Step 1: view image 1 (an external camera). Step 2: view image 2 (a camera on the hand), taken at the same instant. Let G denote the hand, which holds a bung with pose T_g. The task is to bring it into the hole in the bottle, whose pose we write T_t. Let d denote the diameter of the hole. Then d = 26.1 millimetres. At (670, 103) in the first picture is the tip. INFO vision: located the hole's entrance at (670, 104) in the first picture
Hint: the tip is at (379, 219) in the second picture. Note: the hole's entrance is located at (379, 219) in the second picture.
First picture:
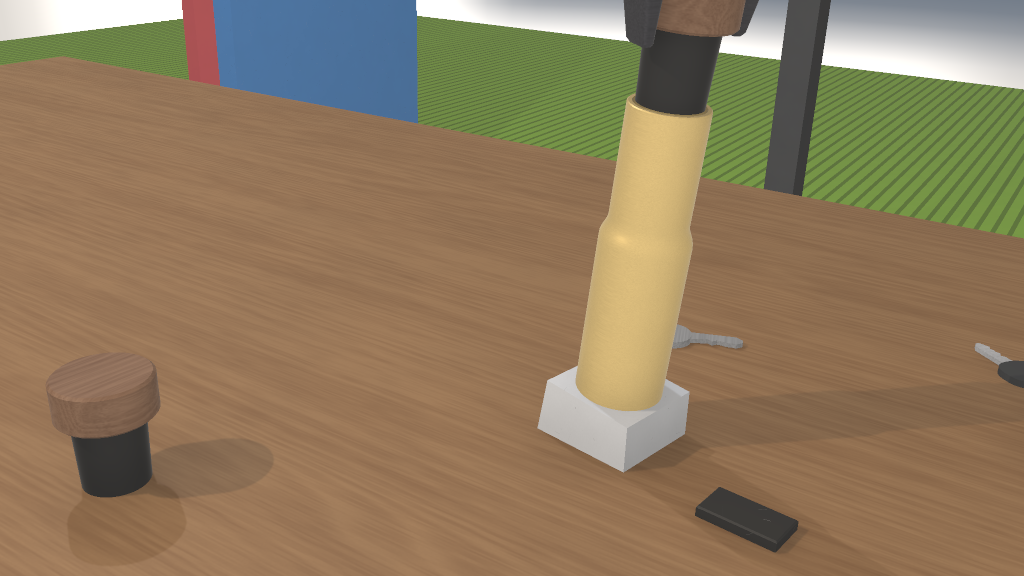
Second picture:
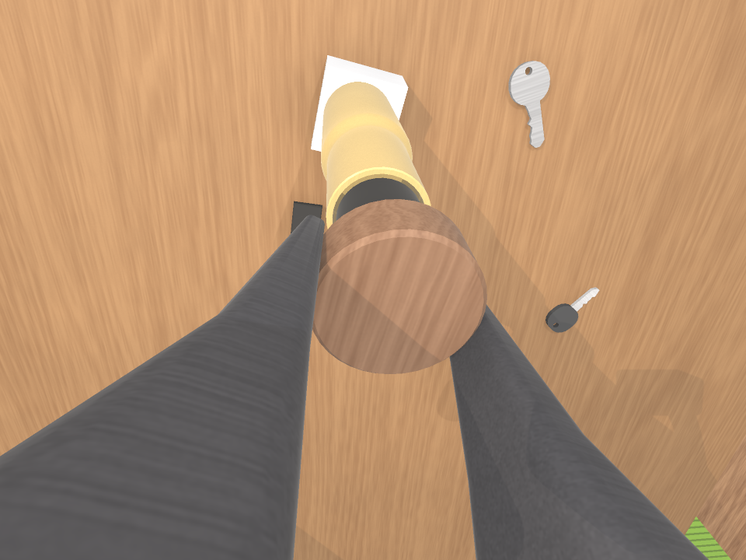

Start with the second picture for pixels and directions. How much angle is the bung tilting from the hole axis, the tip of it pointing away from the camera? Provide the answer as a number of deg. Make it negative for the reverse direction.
0
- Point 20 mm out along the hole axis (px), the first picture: (680, 45)
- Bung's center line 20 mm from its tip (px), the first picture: (680, 45)
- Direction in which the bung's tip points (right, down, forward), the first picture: [-0.10, 0.89, 0.45]
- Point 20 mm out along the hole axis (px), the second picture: (387, 255)
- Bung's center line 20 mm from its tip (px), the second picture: (387, 255)
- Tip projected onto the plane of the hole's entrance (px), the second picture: (379, 219)
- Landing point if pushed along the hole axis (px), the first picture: (670, 104)
